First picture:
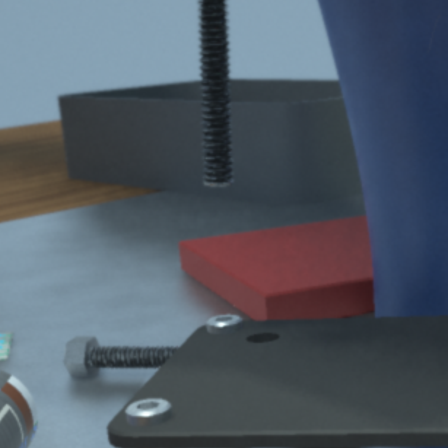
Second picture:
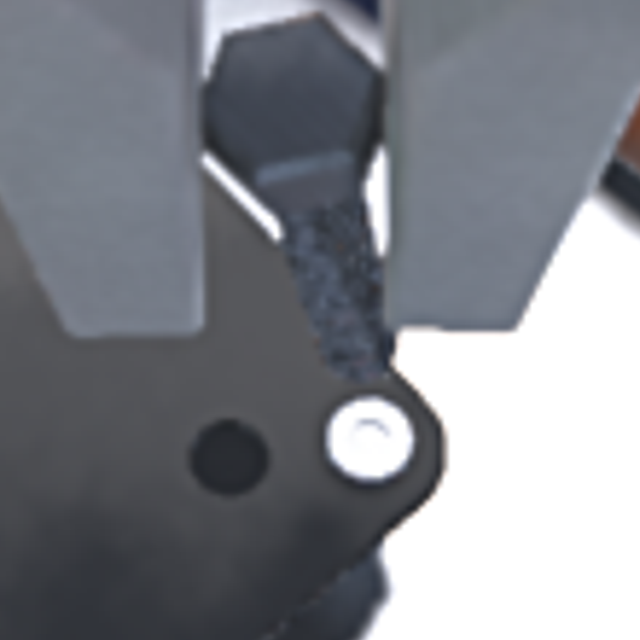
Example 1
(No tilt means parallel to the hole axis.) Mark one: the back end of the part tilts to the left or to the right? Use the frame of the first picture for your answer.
right
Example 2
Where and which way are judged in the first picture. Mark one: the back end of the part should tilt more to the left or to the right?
left
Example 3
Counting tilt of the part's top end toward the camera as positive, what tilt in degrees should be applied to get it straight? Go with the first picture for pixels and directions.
-5°
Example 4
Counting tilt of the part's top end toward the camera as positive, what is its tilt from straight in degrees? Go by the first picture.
5°
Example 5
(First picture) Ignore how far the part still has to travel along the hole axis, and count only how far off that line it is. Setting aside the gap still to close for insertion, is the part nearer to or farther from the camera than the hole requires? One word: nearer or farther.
farther
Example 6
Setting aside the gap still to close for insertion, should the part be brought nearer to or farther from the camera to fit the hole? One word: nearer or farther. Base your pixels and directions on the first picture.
nearer
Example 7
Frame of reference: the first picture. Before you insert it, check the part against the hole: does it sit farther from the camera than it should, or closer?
Farther
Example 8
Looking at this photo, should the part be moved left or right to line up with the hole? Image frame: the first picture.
It should be moved right.
